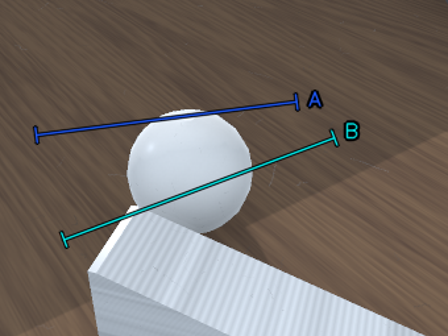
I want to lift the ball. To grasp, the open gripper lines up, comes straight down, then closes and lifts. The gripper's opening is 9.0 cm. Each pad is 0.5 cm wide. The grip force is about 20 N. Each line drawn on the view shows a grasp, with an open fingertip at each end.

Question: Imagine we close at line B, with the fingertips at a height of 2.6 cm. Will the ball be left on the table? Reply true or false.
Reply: true
